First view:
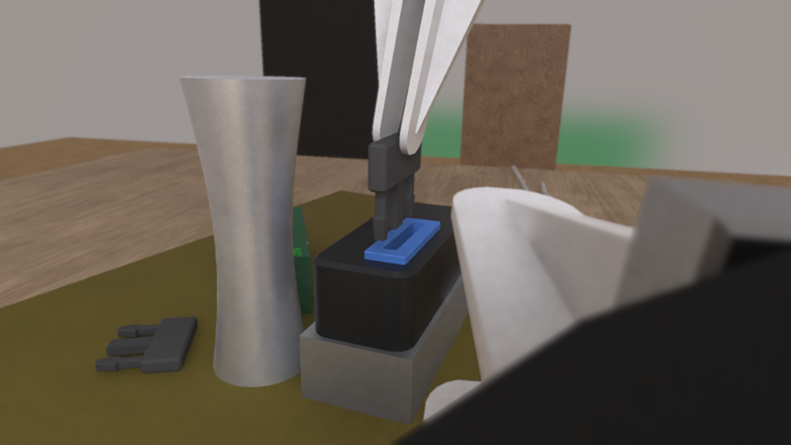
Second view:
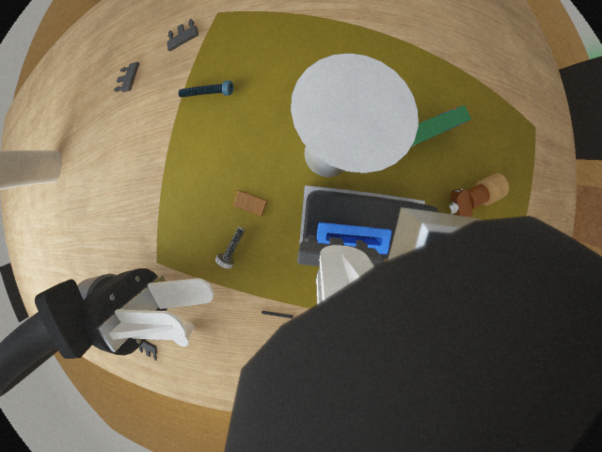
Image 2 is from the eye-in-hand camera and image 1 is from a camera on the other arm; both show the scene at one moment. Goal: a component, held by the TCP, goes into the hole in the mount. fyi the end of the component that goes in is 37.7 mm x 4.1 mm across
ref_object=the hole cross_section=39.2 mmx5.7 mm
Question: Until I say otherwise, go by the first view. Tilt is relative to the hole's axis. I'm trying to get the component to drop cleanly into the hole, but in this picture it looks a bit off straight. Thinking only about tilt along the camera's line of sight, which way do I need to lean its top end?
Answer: Away from the camera
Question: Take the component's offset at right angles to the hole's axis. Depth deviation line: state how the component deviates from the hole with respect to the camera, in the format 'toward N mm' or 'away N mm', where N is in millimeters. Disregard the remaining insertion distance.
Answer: toward 13.5 mm
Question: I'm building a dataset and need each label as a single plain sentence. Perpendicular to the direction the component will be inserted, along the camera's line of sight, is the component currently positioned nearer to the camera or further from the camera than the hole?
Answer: It is positioned nearer to the camera.
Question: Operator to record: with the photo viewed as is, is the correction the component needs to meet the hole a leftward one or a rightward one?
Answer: Rightward
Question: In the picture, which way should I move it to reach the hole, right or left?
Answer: right
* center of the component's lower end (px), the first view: [394, 226]
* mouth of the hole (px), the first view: [405, 234]
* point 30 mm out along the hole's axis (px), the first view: [407, 165]
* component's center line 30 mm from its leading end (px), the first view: [397, 151]
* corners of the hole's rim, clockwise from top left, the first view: [382, 248], [413, 221], [425, 223], [396, 250]
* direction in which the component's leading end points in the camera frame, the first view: [-0.03, 0.94, 0.33]
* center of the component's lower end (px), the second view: [335, 240]
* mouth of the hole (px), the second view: [355, 239]
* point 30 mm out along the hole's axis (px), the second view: [366, 253]
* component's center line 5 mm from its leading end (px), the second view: [336, 243]
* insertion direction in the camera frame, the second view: [0.03, -0.19, 0.98]
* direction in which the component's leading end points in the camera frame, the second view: [0.07, -0.21, 0.98]
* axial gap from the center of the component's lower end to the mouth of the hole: 7.9 mm
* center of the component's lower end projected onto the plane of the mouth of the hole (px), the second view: [334, 237]
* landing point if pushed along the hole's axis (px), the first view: [394, 245]
